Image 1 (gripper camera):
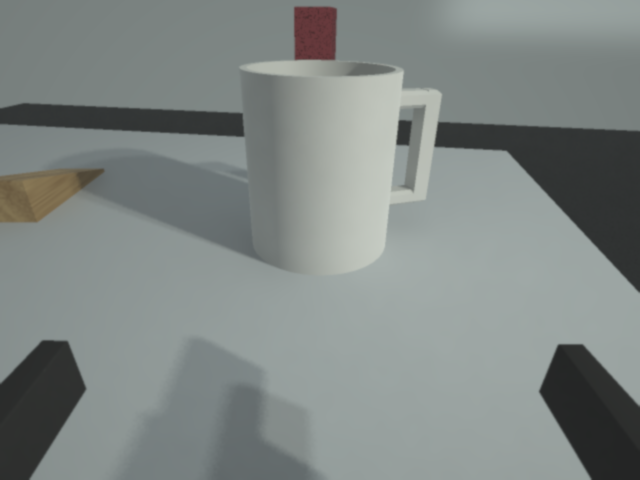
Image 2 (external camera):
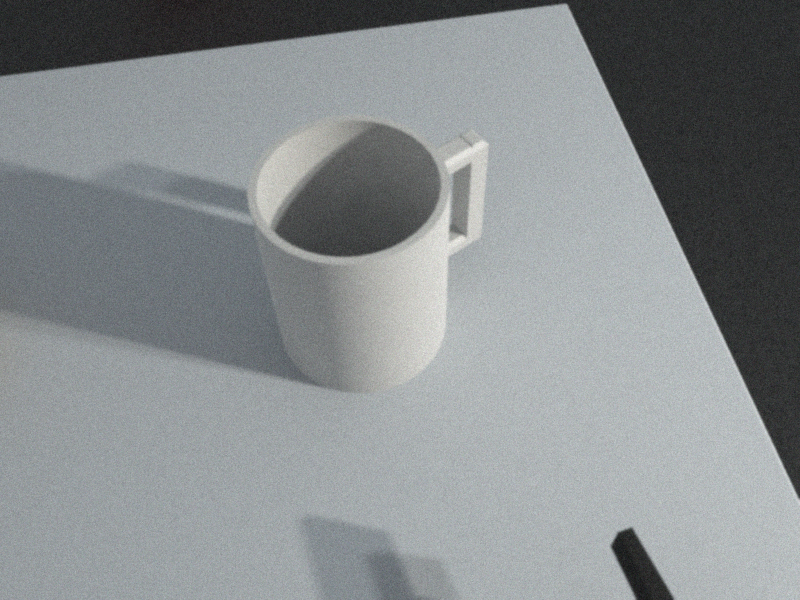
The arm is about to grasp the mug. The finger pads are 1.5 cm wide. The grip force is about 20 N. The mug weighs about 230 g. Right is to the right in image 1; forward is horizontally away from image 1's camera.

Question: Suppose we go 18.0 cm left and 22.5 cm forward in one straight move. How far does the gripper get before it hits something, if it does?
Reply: All the way
